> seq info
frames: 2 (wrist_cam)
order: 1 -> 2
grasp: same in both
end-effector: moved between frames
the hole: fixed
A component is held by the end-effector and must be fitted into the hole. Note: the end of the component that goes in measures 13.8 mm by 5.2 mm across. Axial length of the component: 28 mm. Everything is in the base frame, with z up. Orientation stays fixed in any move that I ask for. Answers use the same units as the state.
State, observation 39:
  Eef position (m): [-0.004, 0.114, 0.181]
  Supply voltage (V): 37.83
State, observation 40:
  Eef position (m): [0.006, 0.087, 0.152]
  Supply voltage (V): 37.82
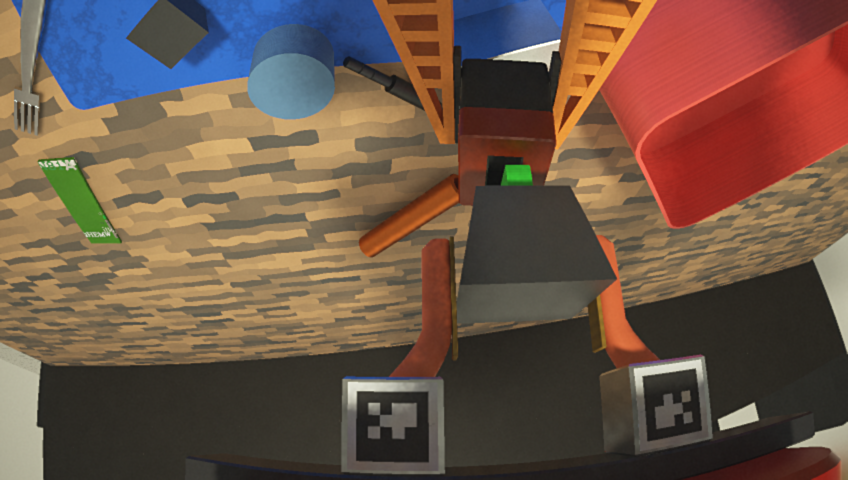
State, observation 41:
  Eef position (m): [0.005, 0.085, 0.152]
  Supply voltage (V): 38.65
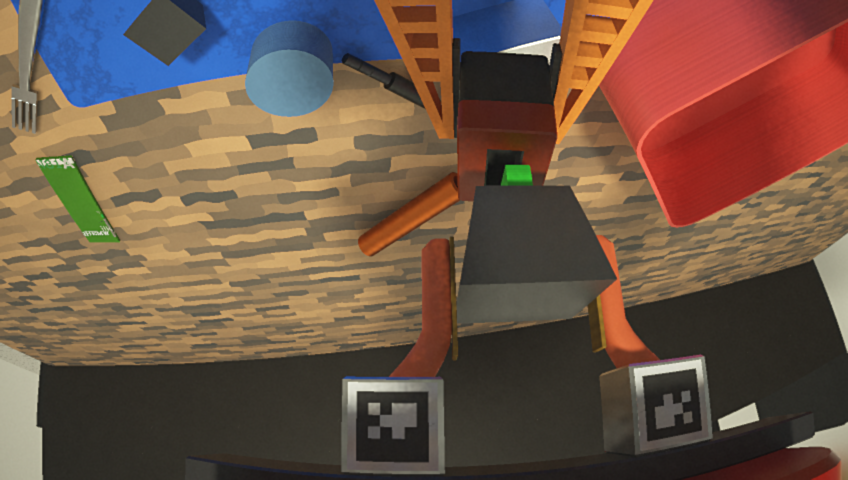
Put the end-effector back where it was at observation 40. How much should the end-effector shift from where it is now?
[0.001, 0.002, 0.000]

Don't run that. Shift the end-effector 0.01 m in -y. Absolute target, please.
[0.005, 0.075, 0.152]
